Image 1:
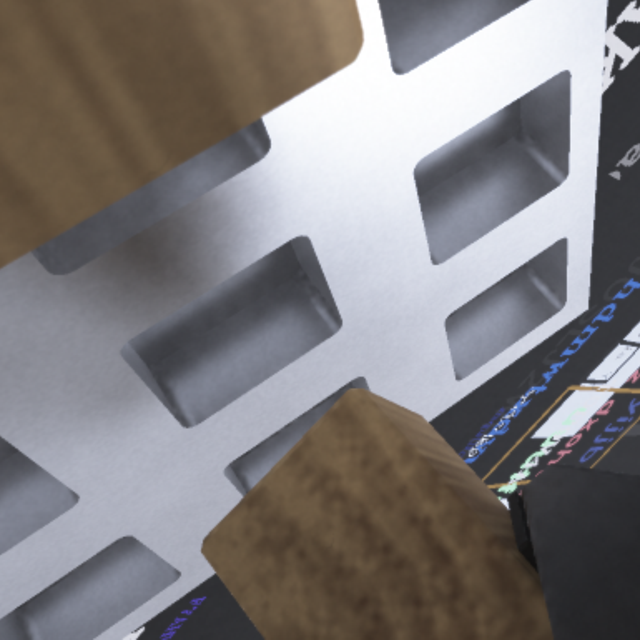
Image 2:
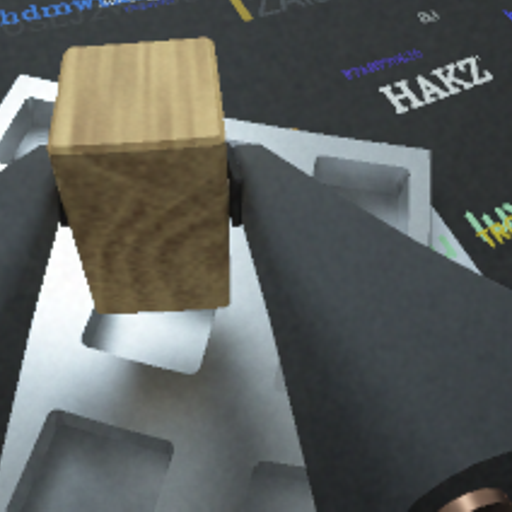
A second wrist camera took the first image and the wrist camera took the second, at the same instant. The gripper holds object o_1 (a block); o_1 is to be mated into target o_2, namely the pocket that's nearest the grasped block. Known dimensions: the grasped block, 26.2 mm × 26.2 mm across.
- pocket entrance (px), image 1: (243, 337)
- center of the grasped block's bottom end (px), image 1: (318, 473)
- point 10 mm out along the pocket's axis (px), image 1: (279, 390)
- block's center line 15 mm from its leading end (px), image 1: (393, 563)
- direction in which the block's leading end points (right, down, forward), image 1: [-0.67, -0.63, 0.40]
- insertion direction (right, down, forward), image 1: [-0.58, -0.66, 0.48]
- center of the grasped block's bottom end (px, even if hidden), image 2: (162, 261)
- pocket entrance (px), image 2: (154, 310)
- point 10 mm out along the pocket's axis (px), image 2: (153, 291)
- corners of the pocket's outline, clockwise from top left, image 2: (116, 250), (225, 275), (197, 375), (77, 344)
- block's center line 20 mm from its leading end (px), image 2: (153, 200)
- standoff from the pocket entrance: 22 mm
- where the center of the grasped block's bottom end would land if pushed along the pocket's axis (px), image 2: (162, 307)
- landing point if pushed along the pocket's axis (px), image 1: (235, 348)

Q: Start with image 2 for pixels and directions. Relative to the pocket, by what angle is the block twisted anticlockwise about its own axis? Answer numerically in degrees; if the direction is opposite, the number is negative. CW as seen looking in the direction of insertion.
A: +17

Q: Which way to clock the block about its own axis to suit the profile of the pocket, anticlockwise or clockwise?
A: clockwise

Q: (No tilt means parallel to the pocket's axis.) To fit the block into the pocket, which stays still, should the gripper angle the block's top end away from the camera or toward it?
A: Angle the top end 5 degrees toward the camera.

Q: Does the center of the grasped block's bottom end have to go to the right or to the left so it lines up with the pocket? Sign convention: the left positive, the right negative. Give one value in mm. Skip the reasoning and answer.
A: +2

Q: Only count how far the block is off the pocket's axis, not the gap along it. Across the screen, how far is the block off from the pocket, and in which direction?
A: 2 mm to the right

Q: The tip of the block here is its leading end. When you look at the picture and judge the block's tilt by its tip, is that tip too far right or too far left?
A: The tip is too far right.

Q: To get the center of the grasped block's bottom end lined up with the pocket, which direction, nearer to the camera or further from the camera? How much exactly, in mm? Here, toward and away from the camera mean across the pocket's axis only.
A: 1 mm nearer

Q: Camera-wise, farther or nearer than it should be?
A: Farther
